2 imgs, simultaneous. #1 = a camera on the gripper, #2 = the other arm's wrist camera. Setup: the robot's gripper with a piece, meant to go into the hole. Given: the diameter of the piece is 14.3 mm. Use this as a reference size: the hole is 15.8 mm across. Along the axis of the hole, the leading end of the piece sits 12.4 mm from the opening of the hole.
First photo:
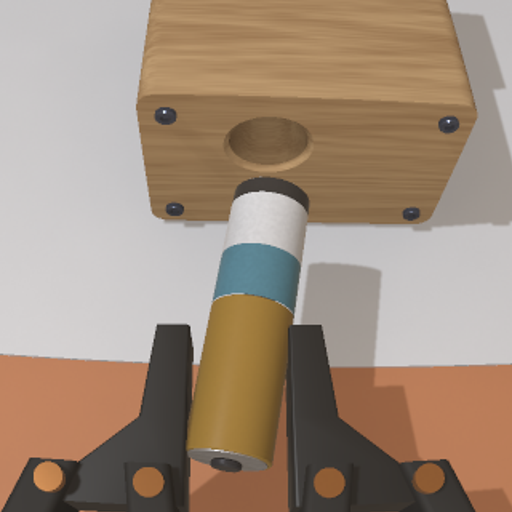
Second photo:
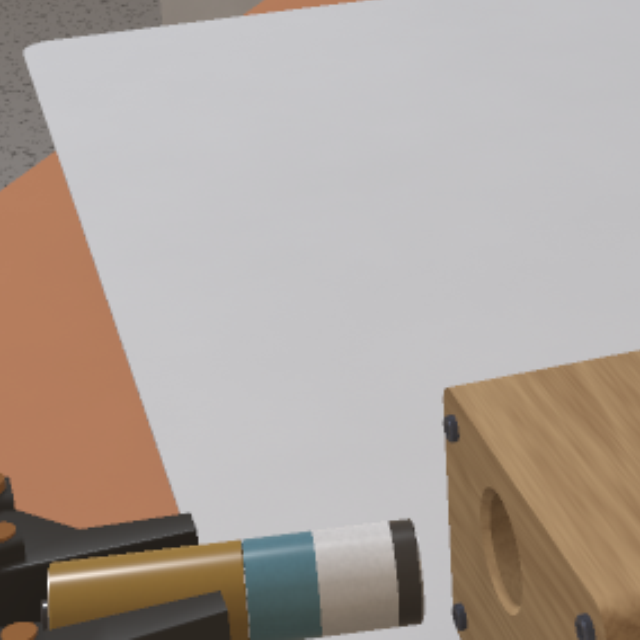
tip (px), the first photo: (272, 197)
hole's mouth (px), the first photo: (268, 145)
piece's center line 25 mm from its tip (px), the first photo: (251, 318)
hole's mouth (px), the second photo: (500, 550)
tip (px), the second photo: (417, 570)
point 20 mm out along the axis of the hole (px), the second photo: (364, 581)
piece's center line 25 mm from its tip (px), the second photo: (237, 593)
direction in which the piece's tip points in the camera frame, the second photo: [0.98, -0.08, 0.16]
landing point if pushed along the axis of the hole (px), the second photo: (501, 552)
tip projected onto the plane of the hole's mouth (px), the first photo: (271, 145)
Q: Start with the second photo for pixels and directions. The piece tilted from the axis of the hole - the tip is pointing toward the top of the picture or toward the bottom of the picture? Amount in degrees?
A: 5° down
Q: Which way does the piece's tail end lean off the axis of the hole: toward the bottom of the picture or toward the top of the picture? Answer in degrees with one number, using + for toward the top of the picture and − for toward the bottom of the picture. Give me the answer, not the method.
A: +5
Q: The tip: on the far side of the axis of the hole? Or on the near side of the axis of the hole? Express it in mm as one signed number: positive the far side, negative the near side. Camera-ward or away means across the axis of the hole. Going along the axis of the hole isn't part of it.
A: -0.4
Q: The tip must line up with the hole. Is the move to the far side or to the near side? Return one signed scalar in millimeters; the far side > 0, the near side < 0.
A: +0.4
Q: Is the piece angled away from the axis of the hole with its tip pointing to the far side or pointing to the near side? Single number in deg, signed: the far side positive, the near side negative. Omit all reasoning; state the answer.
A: -8
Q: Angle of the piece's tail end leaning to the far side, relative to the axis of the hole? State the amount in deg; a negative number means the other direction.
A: +8
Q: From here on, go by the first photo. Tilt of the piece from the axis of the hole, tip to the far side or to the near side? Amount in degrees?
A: 1° to the far side
